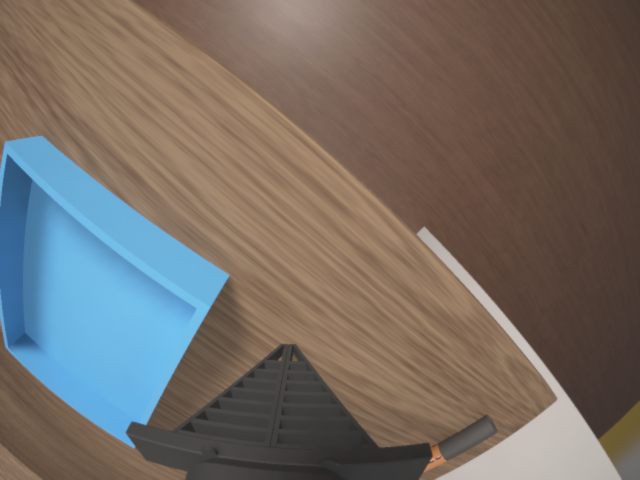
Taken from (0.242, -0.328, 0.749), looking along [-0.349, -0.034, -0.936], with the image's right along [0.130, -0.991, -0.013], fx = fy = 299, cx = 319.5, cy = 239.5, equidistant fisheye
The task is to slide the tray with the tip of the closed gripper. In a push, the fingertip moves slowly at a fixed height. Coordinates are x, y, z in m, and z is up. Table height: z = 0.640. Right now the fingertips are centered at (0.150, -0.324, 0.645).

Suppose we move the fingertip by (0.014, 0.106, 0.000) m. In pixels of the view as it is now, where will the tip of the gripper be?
(90, 284)

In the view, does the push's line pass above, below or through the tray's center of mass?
Above it

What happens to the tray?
It slides, and turns counterclockwise by about 25° (seen from above).
